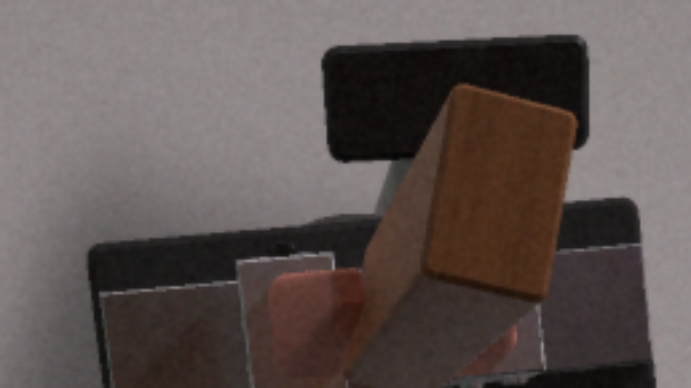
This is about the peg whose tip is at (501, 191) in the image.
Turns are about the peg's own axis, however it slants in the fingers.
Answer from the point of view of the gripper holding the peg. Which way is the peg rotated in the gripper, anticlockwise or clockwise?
anticlockwise

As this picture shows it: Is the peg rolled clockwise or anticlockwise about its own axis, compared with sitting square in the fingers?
clockwise
